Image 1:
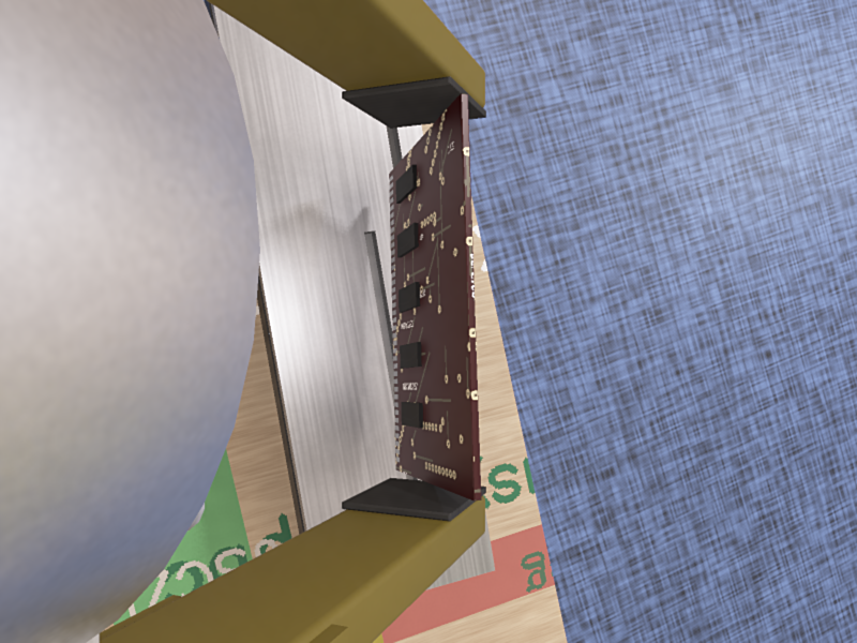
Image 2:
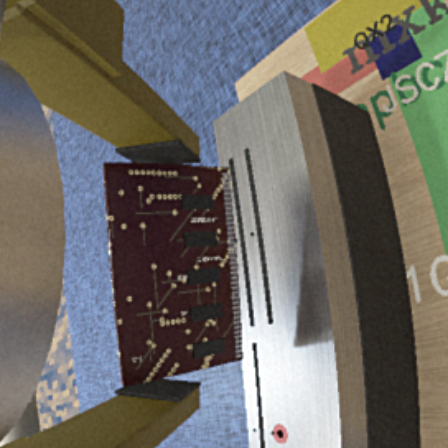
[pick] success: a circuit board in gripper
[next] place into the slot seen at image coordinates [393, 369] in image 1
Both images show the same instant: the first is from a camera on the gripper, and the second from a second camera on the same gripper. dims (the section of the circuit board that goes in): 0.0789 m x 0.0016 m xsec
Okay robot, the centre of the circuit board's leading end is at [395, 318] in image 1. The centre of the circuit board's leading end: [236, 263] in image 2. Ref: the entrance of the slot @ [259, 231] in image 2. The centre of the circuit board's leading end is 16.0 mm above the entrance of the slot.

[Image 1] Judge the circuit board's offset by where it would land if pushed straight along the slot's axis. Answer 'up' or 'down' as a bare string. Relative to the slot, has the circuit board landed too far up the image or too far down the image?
up
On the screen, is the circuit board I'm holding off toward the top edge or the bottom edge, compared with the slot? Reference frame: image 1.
top
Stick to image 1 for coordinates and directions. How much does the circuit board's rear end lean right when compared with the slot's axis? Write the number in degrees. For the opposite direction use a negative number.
3.4
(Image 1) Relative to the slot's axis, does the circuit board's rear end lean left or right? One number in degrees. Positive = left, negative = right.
-3.4
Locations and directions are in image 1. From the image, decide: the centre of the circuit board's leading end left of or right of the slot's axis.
Left
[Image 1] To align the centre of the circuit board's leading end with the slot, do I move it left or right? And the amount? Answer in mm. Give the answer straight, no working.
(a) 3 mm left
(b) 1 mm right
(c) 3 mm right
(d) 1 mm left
c
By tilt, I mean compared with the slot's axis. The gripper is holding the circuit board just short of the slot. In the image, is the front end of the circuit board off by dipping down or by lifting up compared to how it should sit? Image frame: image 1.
down
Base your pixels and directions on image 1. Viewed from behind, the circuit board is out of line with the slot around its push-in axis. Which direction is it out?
Clockwise
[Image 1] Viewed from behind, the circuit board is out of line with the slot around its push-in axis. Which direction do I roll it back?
Counterclockwise
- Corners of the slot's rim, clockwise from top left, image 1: [364, 232], [375, 231], [421, 502], [410, 505]
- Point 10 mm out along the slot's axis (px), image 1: [400, 371]
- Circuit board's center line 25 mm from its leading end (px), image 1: [424, 308]
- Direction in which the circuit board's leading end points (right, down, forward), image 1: [-0.32, 0.09, 0.94]
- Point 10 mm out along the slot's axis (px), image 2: [242, 230]
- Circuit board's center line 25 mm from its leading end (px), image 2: [183, 268]
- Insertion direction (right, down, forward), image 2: [0.85, 0.00, 0.52]
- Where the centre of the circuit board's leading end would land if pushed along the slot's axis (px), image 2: [264, 264]
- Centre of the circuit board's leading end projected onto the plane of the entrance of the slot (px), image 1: [383, 319]
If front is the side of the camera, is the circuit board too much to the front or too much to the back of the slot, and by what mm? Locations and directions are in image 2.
Too much to the front, 5 mm.
